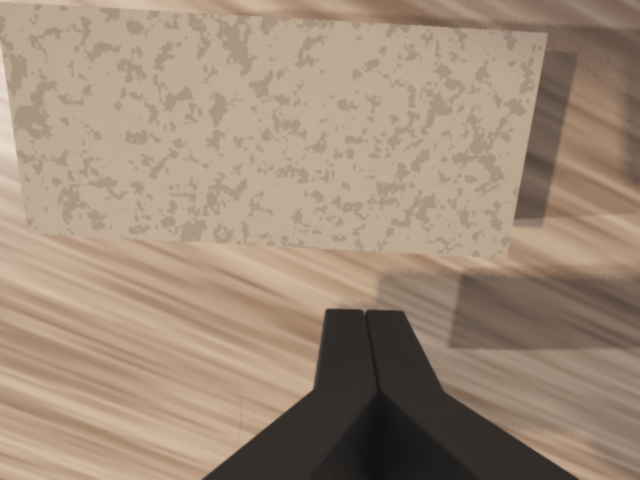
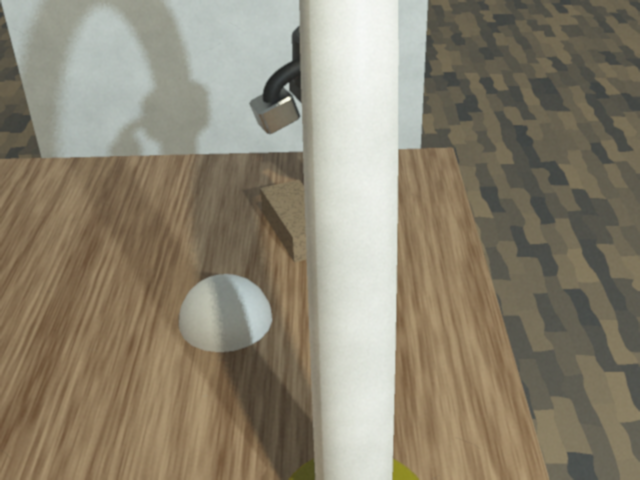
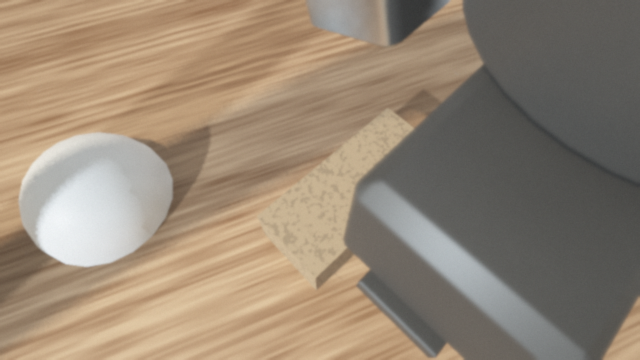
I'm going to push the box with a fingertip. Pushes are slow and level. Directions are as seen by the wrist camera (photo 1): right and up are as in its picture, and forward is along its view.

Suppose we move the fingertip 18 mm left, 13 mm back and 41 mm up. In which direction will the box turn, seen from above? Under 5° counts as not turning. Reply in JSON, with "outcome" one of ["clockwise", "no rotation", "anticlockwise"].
{"outcome": "no rotation"}
